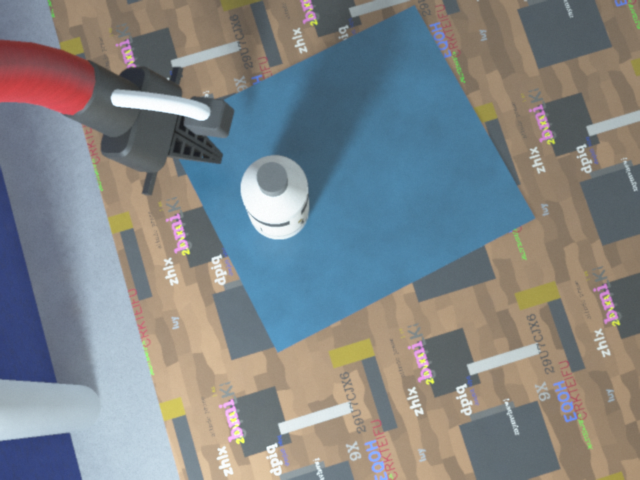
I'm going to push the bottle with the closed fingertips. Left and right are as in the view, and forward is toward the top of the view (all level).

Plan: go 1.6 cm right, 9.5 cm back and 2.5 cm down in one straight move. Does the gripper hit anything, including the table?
No.
